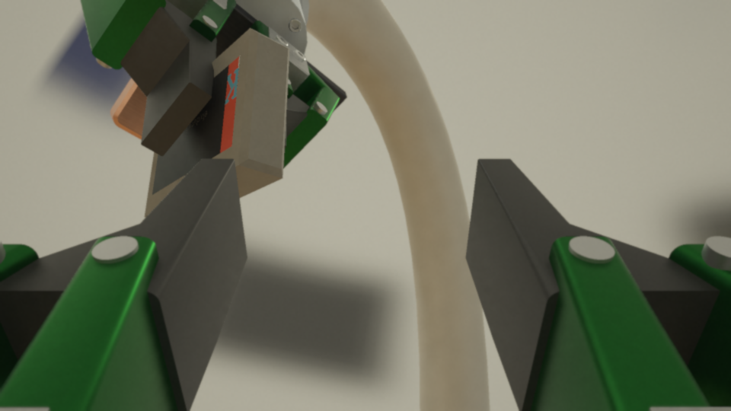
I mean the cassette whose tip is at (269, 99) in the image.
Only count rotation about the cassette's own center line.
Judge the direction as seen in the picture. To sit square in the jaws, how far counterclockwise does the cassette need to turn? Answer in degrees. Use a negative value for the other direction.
-15
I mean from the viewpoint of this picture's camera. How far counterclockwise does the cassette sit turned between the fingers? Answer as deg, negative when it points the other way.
15
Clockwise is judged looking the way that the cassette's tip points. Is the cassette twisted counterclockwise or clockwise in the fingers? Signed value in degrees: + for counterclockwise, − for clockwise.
-15
